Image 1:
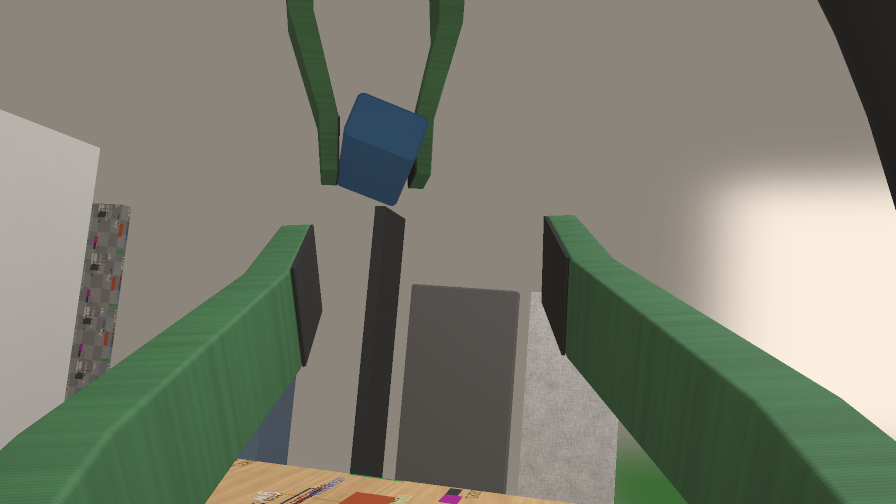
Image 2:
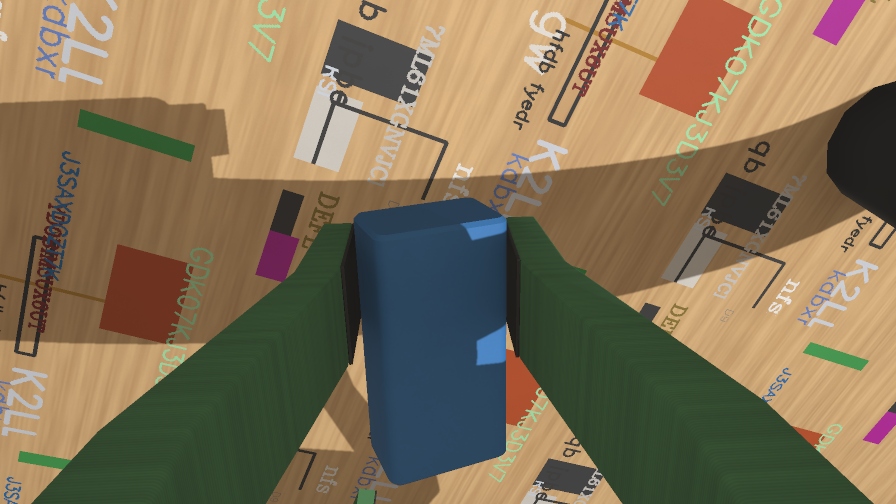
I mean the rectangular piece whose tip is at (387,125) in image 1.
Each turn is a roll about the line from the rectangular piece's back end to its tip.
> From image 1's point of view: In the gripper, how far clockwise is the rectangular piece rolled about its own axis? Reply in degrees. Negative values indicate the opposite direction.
20
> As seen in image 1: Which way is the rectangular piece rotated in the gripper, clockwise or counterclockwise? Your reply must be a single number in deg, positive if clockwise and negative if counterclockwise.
20
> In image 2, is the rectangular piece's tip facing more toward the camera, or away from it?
away
